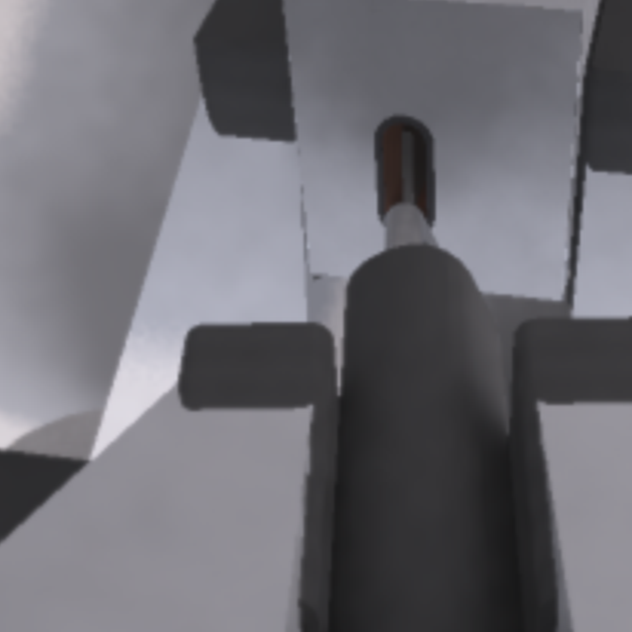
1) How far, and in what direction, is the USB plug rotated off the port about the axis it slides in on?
23.2 degrees counterclockwise
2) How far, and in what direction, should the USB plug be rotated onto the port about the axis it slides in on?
23.2 degrees clockwise
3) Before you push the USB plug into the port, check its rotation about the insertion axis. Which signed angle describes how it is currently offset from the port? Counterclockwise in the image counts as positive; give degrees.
+23.2°
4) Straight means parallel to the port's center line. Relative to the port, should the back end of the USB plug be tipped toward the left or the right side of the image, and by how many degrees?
Toward the left side, 10.5 degrees
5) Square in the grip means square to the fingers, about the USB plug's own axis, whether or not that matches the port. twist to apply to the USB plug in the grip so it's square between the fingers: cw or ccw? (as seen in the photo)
cw
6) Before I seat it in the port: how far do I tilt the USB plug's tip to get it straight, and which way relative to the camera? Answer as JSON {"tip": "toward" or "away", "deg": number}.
{"tip": "toward", "deg": 5.5}
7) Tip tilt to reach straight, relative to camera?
5.5° toward the camera.
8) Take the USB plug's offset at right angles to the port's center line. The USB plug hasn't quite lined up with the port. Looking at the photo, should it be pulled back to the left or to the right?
It should be pulled back to the left.
